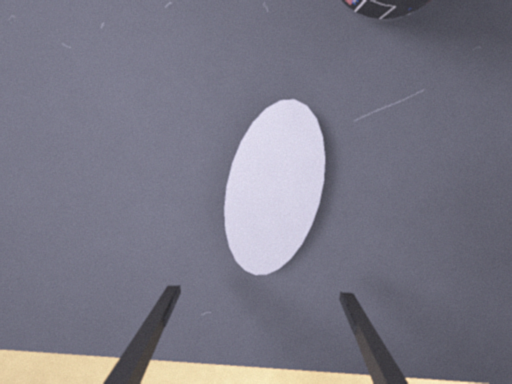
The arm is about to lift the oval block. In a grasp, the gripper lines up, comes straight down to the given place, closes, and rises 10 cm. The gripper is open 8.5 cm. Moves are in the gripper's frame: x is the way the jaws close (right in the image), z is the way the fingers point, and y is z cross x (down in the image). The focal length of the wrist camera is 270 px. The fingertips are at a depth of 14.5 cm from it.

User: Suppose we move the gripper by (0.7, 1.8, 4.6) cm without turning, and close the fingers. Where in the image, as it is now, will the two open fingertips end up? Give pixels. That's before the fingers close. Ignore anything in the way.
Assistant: (210, 270) and (328, 274)

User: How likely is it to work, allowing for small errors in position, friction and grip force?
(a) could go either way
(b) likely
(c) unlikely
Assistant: c

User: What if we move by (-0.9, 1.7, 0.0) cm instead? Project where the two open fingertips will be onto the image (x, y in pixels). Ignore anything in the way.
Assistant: (165, 314) and (318, 320)

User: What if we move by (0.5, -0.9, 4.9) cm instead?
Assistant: (208, 234) and (329, 239)

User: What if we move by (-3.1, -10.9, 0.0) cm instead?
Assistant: (96, 66) and (296, 72)
